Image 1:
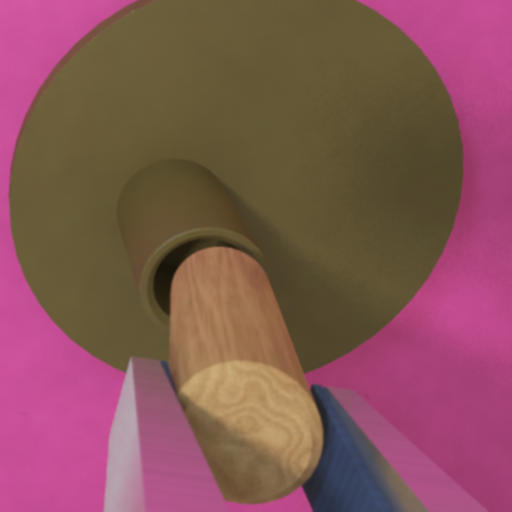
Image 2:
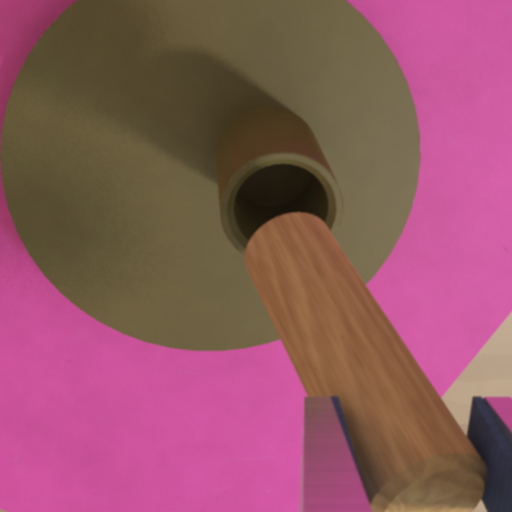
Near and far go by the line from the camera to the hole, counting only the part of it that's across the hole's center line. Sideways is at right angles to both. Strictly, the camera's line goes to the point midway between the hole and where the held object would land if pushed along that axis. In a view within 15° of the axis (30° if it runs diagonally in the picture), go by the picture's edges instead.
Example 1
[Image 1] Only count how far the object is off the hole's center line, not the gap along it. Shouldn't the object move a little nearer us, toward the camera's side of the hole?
No

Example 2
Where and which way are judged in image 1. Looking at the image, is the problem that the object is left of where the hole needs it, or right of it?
It's right of it.

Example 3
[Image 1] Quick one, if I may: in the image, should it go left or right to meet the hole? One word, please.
left

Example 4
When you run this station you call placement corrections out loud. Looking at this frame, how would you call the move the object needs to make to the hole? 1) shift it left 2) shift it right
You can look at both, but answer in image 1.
1

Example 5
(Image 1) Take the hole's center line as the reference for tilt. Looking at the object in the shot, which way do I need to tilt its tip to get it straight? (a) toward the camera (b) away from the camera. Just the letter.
a

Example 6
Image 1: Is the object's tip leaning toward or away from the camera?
It's leaning away from the camera.

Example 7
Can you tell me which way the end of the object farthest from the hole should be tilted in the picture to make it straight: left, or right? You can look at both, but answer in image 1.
Right

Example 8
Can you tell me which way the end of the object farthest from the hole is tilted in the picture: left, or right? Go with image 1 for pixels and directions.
Left

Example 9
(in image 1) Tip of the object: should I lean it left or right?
Left.
